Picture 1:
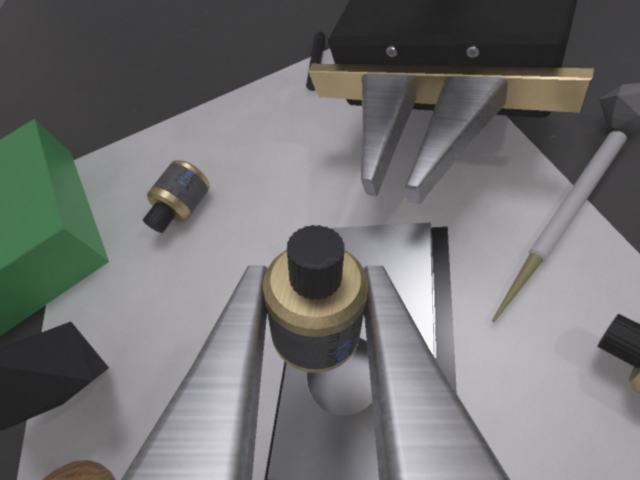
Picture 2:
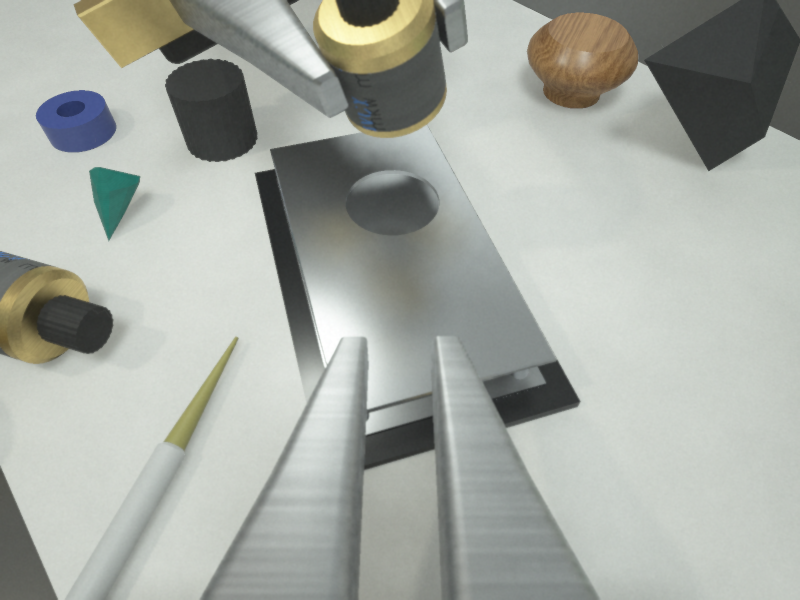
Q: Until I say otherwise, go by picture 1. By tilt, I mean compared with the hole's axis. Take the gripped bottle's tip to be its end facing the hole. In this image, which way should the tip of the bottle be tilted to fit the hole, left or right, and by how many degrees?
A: Right, 15.9 degrees
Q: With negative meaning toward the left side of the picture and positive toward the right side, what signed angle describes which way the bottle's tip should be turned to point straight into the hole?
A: +15.9°
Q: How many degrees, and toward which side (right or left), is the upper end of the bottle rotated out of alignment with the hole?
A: 15.9° to the right
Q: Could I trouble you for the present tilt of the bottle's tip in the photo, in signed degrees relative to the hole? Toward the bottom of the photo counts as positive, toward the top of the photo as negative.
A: +6.9°
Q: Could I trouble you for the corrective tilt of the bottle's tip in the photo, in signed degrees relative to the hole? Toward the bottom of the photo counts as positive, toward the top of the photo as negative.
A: -6.9°
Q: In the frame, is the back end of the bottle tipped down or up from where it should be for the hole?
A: up
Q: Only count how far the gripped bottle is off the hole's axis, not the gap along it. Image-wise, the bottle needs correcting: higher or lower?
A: Lower
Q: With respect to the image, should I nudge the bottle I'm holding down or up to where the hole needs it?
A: down
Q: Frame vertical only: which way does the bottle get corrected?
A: Toward the bottom
